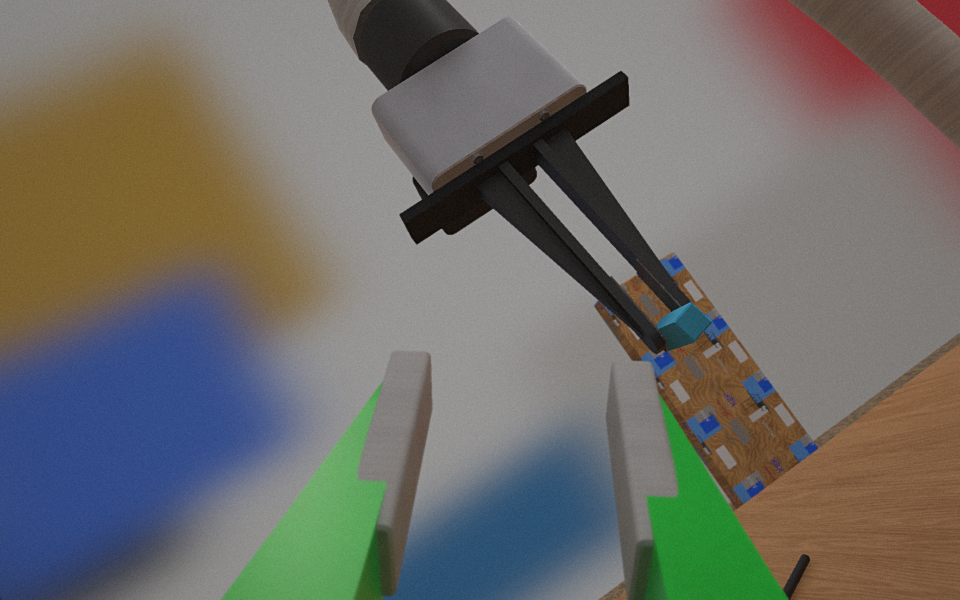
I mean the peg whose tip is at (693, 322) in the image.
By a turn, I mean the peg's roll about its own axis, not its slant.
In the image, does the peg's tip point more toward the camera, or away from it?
toward
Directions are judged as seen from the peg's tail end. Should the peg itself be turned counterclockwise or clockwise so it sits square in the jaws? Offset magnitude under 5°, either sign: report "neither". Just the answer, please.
counterclockwise
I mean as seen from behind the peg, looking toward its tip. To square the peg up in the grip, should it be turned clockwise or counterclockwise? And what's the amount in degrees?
counterclockwise, 12°
